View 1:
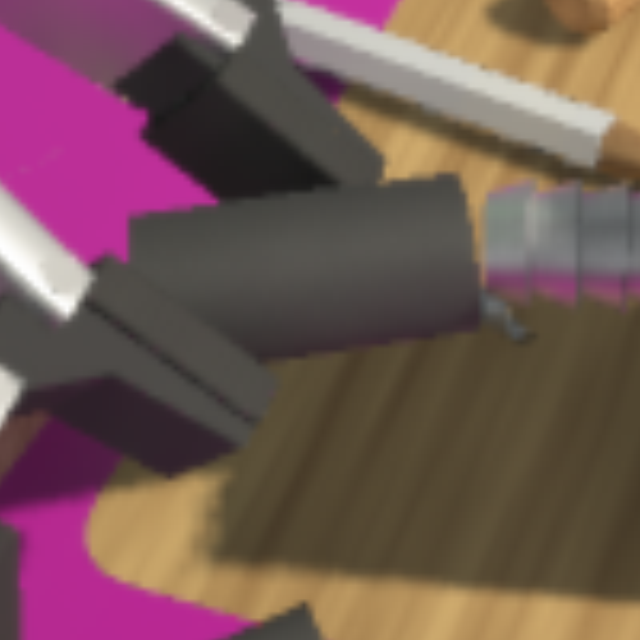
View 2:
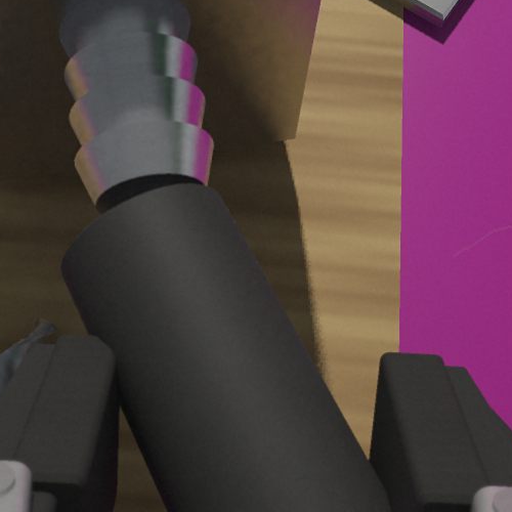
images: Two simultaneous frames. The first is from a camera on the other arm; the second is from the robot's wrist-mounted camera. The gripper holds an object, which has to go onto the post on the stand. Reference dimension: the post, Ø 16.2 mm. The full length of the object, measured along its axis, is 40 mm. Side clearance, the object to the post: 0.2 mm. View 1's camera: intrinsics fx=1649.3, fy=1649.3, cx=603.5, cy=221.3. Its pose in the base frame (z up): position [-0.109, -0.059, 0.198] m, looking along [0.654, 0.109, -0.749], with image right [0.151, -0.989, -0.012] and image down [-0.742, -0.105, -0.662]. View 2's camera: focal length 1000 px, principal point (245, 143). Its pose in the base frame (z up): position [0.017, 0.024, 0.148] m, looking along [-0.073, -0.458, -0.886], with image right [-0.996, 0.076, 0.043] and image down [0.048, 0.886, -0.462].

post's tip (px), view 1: (487, 243)
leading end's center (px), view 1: (466, 251)
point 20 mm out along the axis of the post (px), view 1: (326, 239)
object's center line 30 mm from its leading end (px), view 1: (223, 285)
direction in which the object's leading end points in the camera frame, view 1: [0.97, -0.14, 0.20]
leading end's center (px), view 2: (142, 236)
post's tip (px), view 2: (151, 198)
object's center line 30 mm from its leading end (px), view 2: (263, 476)
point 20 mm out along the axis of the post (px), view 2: (178, 371)
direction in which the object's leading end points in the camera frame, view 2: [-0.45, -0.76, 0.46]
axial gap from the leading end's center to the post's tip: 0.0030 m
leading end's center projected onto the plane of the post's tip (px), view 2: (139, 213)
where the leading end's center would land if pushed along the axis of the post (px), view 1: (490, 251)
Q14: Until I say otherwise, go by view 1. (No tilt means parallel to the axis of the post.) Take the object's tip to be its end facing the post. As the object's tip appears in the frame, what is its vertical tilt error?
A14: Tip tilted up
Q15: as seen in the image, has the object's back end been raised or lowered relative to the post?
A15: it's been lowered.
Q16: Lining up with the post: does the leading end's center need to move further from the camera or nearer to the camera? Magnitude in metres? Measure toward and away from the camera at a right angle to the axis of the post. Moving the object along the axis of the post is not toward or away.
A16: nearer, 0.0036 m
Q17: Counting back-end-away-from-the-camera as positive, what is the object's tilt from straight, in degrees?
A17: -14 degrees
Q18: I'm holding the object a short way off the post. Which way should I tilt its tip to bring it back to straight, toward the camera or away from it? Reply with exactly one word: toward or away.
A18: toward
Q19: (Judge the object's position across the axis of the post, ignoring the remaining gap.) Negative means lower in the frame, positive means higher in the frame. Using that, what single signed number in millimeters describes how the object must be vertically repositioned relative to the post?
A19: +1.0 mm
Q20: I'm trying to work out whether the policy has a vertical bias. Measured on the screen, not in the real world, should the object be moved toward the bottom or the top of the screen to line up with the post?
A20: Top
